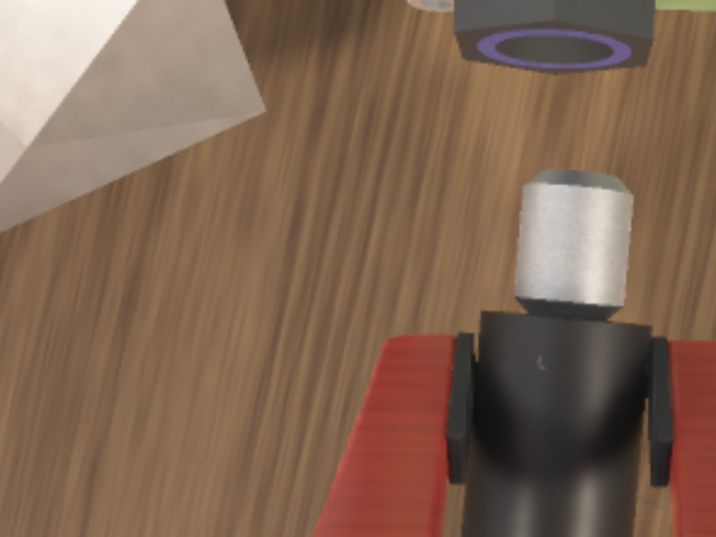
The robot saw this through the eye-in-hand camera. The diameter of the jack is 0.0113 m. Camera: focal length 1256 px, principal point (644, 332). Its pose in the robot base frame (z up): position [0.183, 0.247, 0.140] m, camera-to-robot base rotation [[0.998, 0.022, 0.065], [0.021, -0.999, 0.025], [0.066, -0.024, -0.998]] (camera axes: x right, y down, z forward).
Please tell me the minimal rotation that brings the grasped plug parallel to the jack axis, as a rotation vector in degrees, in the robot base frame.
[-3, 0, 4]

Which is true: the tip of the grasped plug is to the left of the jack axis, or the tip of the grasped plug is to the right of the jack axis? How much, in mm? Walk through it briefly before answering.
Tip at (580, 174), jack at (554, 49)
Gap along the axis ≈ 11.3 mm
Pushed straight in, it lands at (582, 59)
Its miss has a component of 28.2 px to the right
Scale that way ≈ 10.42 px/mm
Offset = 28.2 / 10.42 = 2.7 mm
Answer: right, 2.7 mm

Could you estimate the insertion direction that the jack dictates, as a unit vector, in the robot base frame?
[0.00, 1.00, 0.00]

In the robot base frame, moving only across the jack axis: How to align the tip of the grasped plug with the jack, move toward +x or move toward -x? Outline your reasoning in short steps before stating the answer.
Move to the right ≈ -2.7 mm, along [1.00, 0.00, 0.00]
Move further from the camera ≈ -3.4 mm, along [0.00, 0.00, -1.00]
x: -2.7 × 1.0 + -3.4 × 0.0 = -2.7 mm
Answer: -x

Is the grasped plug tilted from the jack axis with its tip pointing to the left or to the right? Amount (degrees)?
right, 4°

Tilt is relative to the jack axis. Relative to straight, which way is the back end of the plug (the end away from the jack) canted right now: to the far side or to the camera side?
Far side

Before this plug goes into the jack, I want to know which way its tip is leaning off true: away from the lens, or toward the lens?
Toward the lens
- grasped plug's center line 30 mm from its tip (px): (552, 481)
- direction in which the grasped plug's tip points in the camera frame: [0.09, -1.00, -0.02]
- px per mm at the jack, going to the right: 10.6
